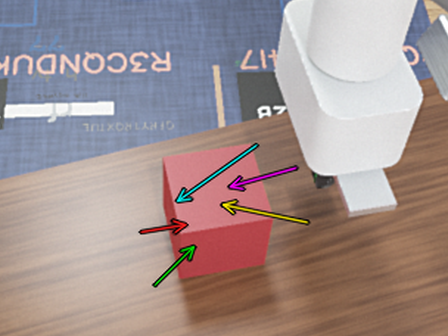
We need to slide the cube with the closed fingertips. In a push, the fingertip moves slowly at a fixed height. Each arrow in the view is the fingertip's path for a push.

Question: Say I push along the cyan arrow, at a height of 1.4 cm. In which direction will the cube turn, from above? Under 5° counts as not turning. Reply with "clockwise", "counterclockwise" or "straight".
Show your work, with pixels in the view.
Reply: The push goes from (256, 145) to (177, 200).
In the view, it goes mostly left.
The center of mass is at (214, 211). Projected to the push's height, it's at (213, 221).
The push's line passes above the center of mass.
Pushing left, above the center of mass, turns it counterclockwise.
Answer: counterclockwise
